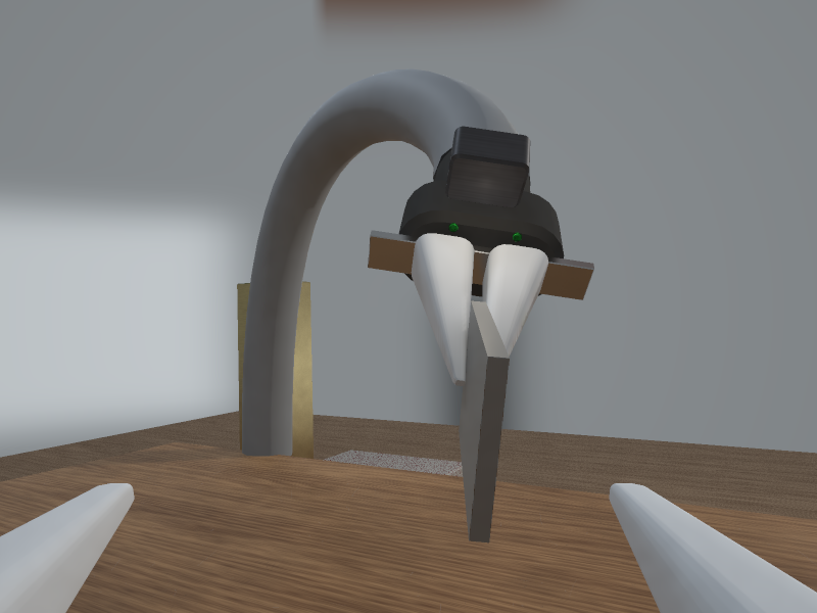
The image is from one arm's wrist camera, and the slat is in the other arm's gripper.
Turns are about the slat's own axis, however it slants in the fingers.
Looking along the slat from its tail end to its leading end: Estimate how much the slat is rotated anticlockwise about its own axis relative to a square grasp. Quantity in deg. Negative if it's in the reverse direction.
-4.1

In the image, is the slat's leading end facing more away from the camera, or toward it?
toward

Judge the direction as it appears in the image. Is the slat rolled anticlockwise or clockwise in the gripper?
anticlockwise

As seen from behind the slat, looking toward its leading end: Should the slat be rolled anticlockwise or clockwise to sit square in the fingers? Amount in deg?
anticlockwise, 4.1 deg
